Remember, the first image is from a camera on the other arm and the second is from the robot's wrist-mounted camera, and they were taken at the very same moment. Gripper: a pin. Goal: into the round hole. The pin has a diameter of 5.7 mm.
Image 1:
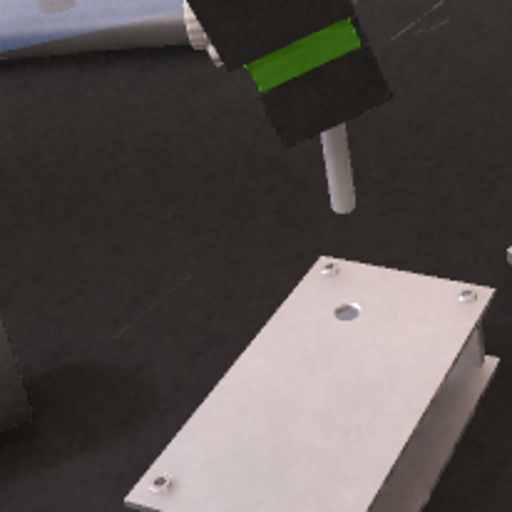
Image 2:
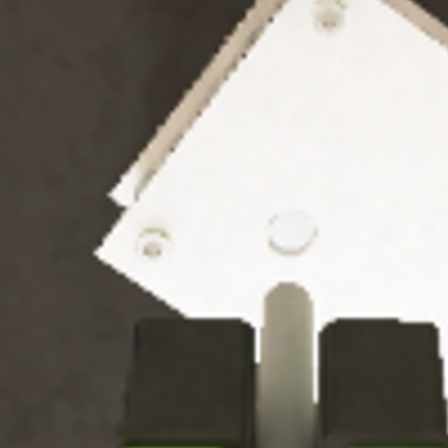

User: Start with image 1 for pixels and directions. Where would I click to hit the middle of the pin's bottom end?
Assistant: (344, 207)
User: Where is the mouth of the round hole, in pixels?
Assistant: (347, 311)
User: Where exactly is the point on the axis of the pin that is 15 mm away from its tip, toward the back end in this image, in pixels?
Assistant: (336, 152)
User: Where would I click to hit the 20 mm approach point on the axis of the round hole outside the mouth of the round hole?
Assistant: (337, 246)
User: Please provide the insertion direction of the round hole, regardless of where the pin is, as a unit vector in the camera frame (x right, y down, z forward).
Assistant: [0.07, 0.87, 0.48]
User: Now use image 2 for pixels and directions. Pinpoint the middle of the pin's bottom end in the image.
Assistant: (287, 303)
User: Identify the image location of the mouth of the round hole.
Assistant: (291, 233)
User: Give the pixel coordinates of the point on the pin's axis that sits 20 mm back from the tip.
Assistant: (286, 385)
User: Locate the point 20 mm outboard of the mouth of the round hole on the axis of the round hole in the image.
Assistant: (296, 293)
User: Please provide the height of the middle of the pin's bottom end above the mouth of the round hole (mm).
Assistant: 30
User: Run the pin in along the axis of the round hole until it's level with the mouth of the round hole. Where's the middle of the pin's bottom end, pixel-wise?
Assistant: (281, 212)
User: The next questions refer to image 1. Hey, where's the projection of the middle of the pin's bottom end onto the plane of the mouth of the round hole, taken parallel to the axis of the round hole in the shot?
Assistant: (358, 306)
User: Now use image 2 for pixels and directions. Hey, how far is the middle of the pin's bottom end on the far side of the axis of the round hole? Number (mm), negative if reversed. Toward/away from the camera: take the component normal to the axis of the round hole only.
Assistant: -3
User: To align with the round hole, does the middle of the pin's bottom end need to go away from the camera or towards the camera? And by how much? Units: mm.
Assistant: 3 mm away
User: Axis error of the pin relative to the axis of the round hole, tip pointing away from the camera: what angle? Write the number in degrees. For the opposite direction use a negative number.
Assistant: 0
